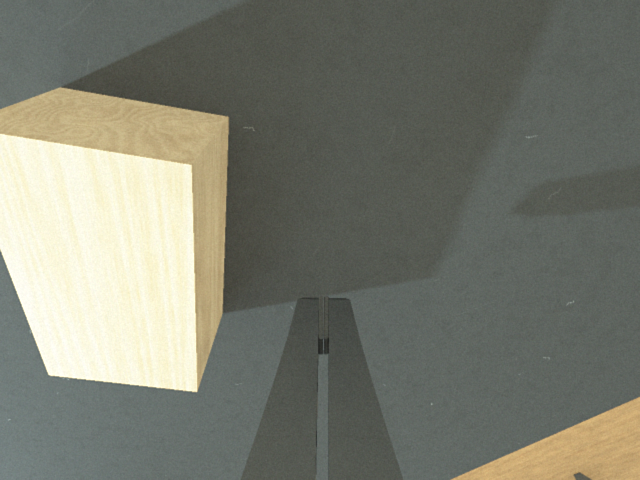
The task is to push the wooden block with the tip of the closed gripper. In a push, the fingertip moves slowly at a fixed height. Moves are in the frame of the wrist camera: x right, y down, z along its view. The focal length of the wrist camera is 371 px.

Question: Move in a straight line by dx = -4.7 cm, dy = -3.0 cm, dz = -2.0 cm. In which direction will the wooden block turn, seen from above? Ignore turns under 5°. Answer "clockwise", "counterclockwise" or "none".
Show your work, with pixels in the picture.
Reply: The push goes from (323, 305) to (163, 212).
In the picture, it goes mostly left.
The center of mass is at (134, 252). Projected to the push's height, it's at (116, 276).
The push's line passes above the center of mass.
Pushing left, above the center of mass, turns it counterclockwise.
Answer: counterclockwise

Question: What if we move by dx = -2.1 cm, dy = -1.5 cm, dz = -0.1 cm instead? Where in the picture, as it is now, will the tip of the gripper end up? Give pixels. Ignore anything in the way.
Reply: (262, 262)
